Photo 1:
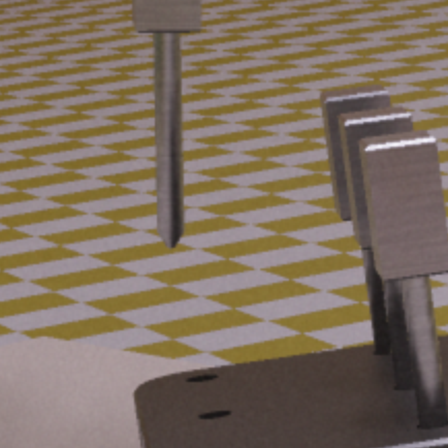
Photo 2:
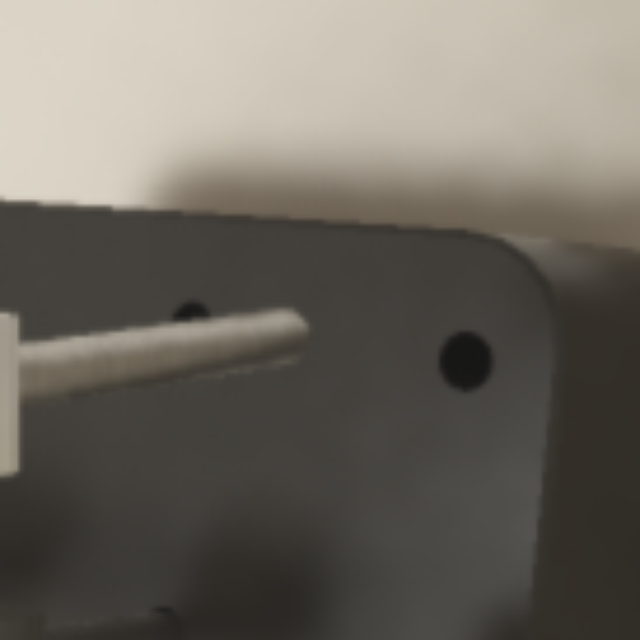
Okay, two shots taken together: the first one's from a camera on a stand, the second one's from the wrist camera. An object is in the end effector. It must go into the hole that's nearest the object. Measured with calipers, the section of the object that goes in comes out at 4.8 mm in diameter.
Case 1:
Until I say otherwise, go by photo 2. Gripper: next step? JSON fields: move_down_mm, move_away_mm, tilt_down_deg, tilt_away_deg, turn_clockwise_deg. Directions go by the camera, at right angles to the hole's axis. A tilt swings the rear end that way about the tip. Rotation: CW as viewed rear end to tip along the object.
{"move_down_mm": 2.2, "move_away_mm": -1.4, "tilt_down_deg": -7, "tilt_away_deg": -4, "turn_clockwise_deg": 0}
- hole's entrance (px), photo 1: [202, 378]
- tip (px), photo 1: [171, 247]
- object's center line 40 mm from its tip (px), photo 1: [166, 19]
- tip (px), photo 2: [306, 333]
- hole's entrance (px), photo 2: [465, 361]
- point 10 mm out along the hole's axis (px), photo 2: [408, 360]
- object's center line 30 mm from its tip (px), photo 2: [55, 371]
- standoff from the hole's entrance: 0.0242 m
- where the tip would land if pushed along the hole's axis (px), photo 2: [453, 337]
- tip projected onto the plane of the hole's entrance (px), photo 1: [191, 381]
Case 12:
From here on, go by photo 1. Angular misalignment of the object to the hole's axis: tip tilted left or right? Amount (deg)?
left, 7°
